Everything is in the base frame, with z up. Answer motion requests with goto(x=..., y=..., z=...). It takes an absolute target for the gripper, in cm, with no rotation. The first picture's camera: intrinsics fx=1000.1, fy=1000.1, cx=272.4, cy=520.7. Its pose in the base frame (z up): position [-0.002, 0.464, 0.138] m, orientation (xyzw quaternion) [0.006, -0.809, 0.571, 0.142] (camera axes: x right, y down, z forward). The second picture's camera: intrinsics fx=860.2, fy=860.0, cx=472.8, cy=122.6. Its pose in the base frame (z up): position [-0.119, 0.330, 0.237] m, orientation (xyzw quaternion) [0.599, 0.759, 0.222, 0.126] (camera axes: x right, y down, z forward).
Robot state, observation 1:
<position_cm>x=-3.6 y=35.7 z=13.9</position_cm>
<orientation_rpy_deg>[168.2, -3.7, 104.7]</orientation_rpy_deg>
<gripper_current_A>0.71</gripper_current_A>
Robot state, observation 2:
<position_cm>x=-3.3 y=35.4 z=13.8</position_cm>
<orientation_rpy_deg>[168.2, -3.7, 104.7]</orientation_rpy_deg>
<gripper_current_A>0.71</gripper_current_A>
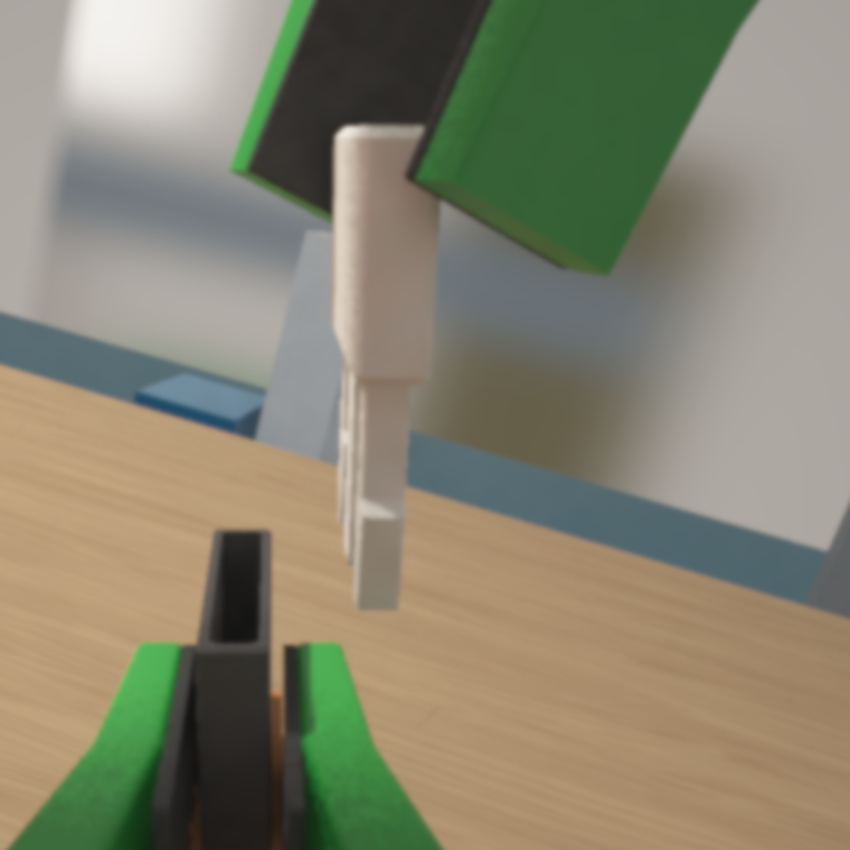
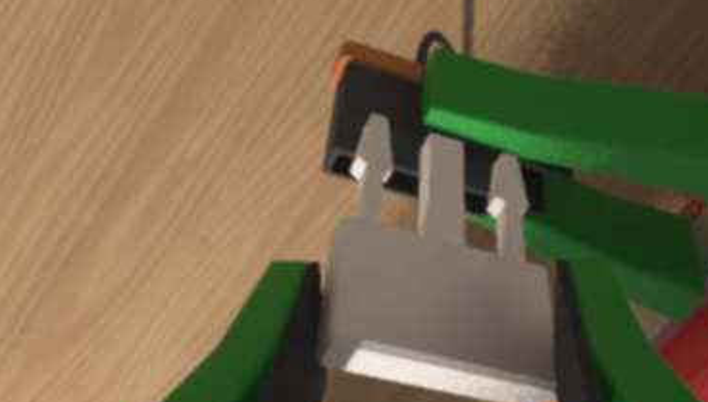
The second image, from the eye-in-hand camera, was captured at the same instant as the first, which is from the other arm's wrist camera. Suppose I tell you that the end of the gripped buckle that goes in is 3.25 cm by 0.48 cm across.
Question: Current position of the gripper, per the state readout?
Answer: x=-3.3 y=35.4 z=13.8

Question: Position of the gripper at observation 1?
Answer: x=-3.6 y=35.7 z=13.9
